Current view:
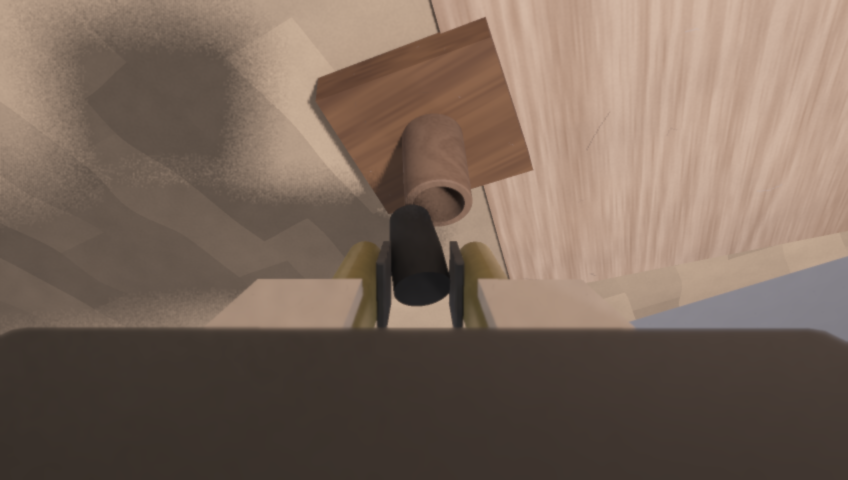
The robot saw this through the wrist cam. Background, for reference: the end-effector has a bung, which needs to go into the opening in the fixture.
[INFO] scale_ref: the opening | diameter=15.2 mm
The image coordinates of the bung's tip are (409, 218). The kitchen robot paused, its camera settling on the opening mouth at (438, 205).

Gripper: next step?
Swing the bung's back end 5.7° left, pivoting on its tip. Move the bung 9 mm right and 3 mm closer to the camera. Then slide it straight in.
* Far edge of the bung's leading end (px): (411, 231)
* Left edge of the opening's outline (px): (412, 206)
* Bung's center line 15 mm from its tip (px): (417, 258)
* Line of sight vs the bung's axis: 48.5°
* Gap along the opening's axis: 2 mm
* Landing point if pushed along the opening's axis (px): (409, 214)
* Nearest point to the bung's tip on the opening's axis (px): (439, 209)
